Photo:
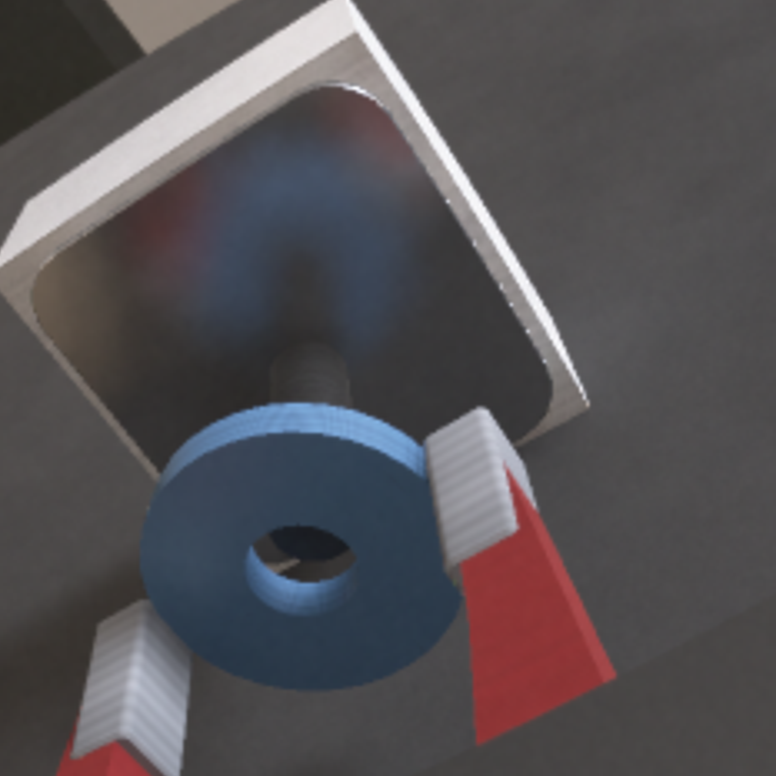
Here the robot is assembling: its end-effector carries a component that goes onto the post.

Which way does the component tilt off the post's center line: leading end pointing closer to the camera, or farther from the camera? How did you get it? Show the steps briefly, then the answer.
If it were straight, the component would be seen about 34° from end-on
It's seen about 37° from end-on
Its back end leans 37 - 34 = 3° farther from the camera, so its leading end points closer to the camera
So: closer
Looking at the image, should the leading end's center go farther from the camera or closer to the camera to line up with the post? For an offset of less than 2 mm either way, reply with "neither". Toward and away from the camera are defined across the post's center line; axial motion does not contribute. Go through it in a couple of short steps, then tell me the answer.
Leading end at (306, 539), post at (314, 523)
Gap along the axis ≈ 3.0 mm
Pushed straight on, it lands at (305, 524)
Its miss has a component of 1.6 px farther from the camera
Scale that way ≈ 7.17 px/mm
Offset = 1.6 / 7.17 = 0.2 mm
So: neither
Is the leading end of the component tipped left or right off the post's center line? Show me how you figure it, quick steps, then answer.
Leading end at (306, 539)
10 mm back along its center line: (298, 595)
If it were straight, that would be at (306, 591)
The difference has a component of 8.0 px left
At about 9.24 px/mm, that's 8.0 / 9.24 = 0.9 mm
Its back end leans asin(0.9 / 10) = 5° that way, so its leading end points right
So: right
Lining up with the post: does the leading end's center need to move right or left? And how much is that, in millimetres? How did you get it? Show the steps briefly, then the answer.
Leading end at (306, 539), post at (314, 523)
Gap along the axis ≈ 3.0 mm
Pushed straight on, it lands at (305, 524)
Its miss has a component of 8.5 px left
Scale that way ≈ 8.58 px/mm
Offset = 8.5 / 8.58 = 1.0 mm
So: 1.0 mm right
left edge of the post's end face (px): (267, 524)
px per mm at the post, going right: 8.6
